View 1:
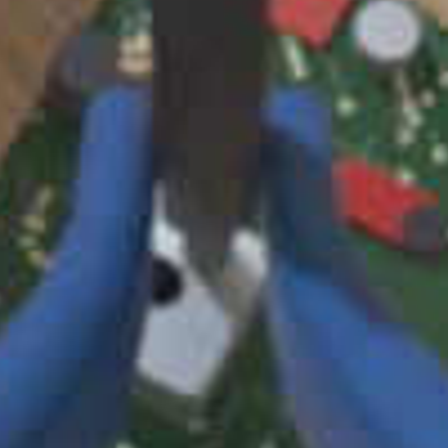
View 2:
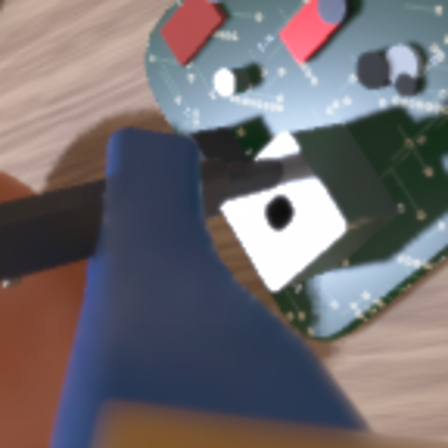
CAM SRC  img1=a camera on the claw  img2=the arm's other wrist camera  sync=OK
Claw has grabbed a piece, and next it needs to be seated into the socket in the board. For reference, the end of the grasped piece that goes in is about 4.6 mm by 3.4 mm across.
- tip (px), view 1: [208, 250]
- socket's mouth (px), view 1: [153, 279]
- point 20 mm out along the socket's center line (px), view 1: [158, 203]
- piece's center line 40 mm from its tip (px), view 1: [208, 60]
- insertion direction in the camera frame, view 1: [-0.04, 0.41, 0.91]
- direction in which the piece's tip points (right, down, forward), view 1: [0.00, 0.42, 0.91]
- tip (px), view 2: [273, 172]
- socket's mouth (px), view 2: [279, 212]
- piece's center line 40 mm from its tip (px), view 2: [14, 239]
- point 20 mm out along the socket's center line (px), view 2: [165, 241]
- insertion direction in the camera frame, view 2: [0.73, -0.12, 0.67]
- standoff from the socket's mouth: 0 mm
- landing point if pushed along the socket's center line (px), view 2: [274, 172]
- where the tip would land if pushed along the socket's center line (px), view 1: [208, 251]
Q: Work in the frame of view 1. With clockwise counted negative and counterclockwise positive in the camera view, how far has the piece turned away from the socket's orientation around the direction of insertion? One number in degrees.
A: +29°
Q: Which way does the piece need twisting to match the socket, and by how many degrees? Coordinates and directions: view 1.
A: Clockwise, 29°
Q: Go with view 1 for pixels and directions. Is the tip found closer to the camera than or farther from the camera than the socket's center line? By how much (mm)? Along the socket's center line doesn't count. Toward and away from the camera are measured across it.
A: farther, 3 mm
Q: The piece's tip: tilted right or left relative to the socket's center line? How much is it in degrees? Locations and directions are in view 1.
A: right, 3°
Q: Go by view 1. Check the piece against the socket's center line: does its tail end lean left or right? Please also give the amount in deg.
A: left, 3°
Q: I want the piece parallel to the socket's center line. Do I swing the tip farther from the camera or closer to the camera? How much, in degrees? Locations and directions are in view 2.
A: farther, 2°
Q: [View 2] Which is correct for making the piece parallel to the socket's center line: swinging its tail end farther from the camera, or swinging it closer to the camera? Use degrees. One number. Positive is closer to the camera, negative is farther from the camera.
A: 2
